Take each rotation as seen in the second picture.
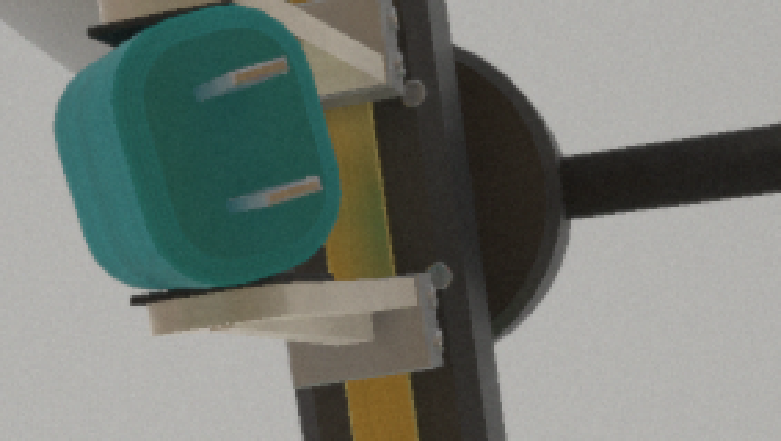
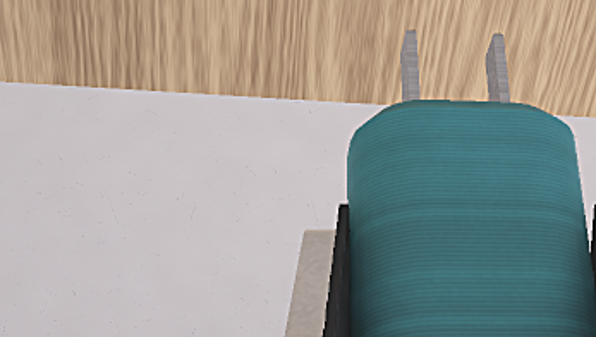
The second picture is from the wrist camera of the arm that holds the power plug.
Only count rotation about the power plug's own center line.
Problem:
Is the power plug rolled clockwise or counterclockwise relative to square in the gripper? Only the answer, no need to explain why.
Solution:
Clockwise
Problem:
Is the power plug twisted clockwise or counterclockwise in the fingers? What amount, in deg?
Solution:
9° clockwise
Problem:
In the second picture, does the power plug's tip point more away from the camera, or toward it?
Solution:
Away
